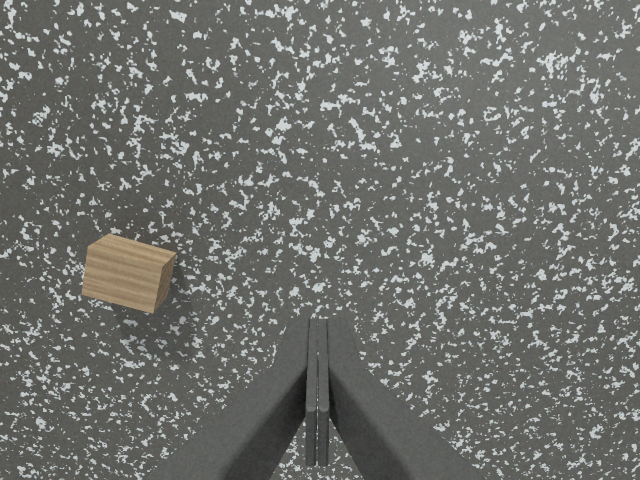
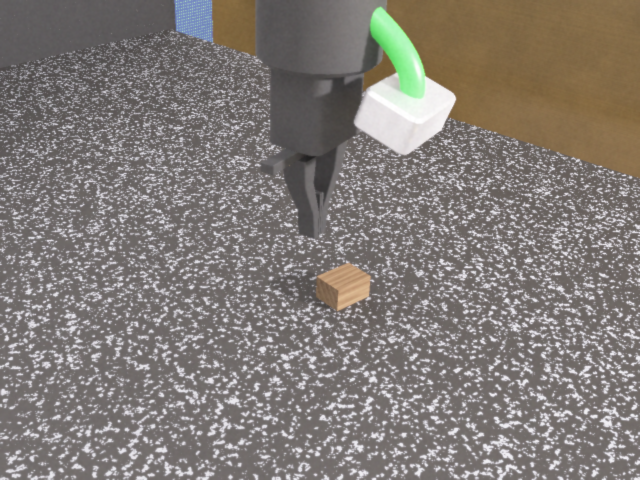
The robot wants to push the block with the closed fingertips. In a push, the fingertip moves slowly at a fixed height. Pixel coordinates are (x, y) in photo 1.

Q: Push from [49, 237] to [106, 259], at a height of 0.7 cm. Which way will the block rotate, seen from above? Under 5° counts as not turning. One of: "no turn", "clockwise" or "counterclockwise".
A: no turn
